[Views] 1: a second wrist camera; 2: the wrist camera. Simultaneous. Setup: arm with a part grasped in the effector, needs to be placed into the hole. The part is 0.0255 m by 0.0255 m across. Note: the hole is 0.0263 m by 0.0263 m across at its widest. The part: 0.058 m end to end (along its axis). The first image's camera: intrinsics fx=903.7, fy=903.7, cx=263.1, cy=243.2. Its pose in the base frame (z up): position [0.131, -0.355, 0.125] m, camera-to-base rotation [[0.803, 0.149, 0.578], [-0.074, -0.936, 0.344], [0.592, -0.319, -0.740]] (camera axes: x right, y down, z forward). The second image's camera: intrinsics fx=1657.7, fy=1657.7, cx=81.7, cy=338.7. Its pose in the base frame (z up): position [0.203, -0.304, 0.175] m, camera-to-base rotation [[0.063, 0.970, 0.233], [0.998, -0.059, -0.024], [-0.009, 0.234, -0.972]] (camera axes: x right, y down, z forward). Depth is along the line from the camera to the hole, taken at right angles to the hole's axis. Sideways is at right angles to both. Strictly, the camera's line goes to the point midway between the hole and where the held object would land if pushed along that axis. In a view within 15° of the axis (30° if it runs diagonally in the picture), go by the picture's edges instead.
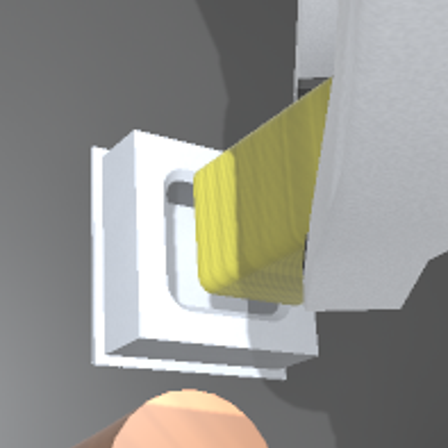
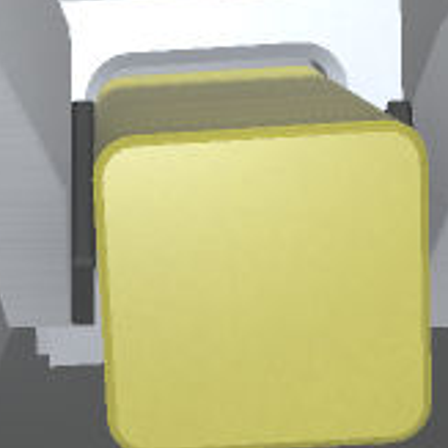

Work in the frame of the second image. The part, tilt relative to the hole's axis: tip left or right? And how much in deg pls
0°
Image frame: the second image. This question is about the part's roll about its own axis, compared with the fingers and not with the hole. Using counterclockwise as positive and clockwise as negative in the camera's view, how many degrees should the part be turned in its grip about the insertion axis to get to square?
-4°
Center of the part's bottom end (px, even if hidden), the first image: (248, 239)
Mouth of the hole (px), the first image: (229, 245)
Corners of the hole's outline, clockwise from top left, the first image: (170, 173), (275, 197), (285, 315), (175, 300)
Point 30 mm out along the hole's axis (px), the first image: (324, 191)
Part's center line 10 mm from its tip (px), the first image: (279, 221)
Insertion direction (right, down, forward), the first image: [-0.59, 0.32, 0.74]
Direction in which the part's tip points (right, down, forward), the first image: [-0.59, 0.32, 0.74]
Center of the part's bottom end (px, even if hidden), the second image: (215, 186)
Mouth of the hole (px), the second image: (219, 178)
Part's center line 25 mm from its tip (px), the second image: (232, 224)
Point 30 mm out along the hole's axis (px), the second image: (241, 222)
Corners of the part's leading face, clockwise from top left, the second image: (100, 84), (320, 70), (326, 285), (113, 298)
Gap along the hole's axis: 7 mm
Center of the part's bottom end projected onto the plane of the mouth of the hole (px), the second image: (211, 177)
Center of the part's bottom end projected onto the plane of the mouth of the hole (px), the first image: (228, 250)
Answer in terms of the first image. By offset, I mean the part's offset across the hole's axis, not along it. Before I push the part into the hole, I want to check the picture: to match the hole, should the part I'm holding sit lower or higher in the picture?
higher
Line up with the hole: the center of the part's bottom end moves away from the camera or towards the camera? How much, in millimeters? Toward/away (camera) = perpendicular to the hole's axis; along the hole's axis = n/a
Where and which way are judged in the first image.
1 mm away
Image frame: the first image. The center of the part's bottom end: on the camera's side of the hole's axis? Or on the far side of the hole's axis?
Camera's side
